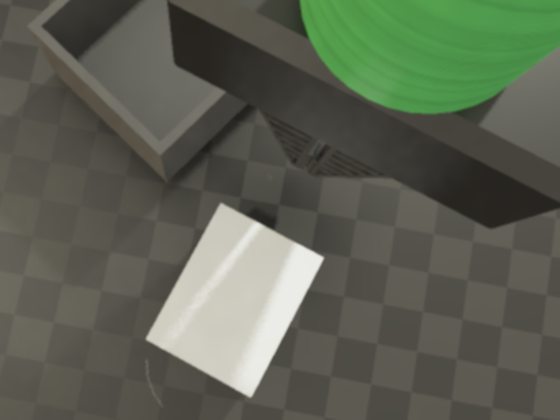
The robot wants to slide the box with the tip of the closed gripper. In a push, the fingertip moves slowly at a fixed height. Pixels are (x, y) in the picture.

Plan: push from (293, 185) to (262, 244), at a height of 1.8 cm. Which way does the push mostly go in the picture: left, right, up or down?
down

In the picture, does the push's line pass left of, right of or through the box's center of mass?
Through it

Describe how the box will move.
It slides along with almost no turn.
